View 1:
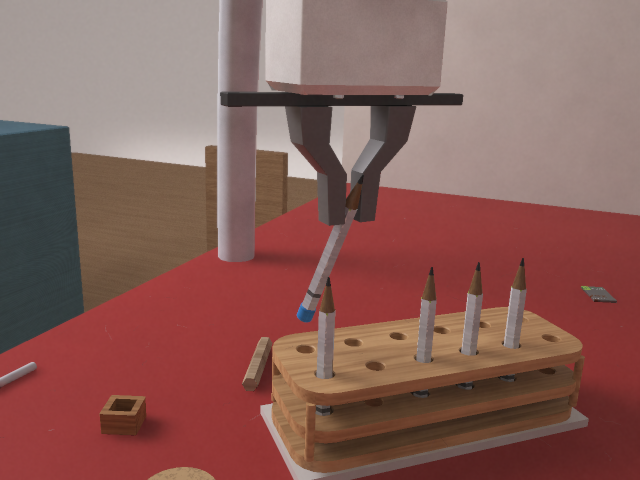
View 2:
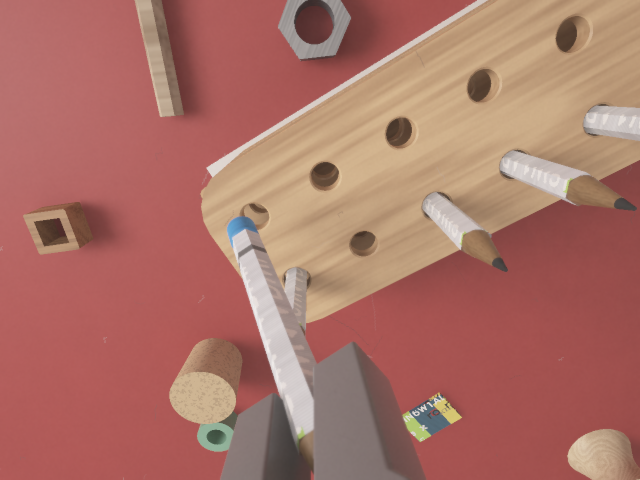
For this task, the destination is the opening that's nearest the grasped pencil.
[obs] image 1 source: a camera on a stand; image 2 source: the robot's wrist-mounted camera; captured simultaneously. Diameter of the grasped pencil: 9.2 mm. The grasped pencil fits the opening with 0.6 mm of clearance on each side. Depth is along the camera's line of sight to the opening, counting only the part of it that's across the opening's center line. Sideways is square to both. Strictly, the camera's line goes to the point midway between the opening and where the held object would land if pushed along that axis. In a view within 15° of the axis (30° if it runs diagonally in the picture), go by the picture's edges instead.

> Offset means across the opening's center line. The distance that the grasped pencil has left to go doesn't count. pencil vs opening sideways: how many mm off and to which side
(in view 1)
1.7 mm, left
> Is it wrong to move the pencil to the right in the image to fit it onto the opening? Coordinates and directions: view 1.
No
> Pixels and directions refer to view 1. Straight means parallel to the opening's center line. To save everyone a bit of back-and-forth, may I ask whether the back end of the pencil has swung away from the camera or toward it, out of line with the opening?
Toward
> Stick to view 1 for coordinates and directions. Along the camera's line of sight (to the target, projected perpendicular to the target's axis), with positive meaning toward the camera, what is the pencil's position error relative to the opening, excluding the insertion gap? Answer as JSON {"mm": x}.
{"mm": -2.6}
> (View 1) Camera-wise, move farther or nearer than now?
Nearer
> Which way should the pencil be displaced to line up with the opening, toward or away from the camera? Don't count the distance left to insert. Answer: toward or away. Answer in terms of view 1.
toward
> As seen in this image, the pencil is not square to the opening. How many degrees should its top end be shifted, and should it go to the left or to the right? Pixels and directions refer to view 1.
17 degrees, to the left
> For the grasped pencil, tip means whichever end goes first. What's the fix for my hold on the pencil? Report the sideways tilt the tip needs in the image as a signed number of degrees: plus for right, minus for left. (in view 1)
17°
